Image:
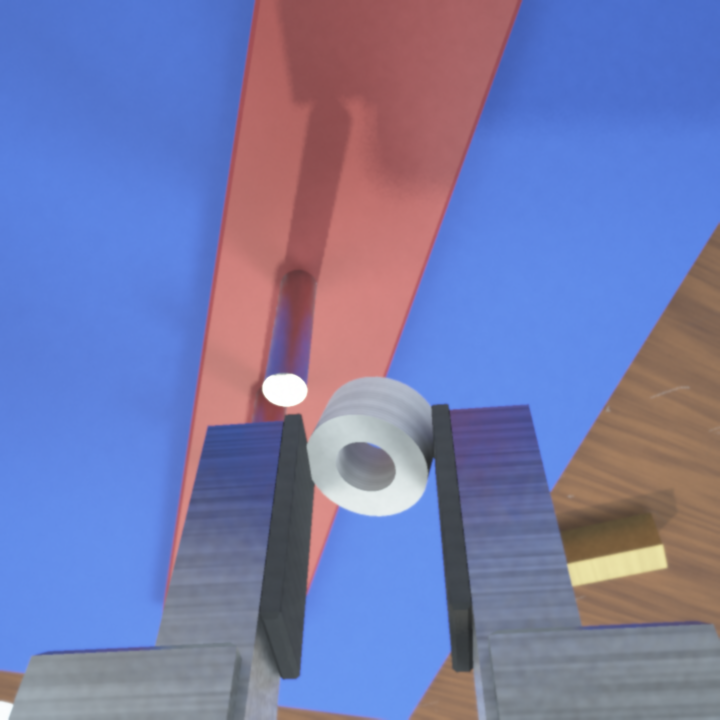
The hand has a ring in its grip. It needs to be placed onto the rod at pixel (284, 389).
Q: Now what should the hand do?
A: Tilt the ring's back end 14.2° right and 7.8° away from the camera, pivoting on its leading end. Shift the ring 14.2 mm left and 2.4 mm toward the camera. Then push it straight on.
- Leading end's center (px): (381, 425)
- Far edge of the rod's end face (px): (284, 405)
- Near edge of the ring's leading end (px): (388, 377)
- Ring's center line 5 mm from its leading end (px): (373, 446)
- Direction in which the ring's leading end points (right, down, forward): [0.24, -0.49, 0.84]
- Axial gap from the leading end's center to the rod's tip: 3.7 mm
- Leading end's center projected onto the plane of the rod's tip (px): (381, 407)
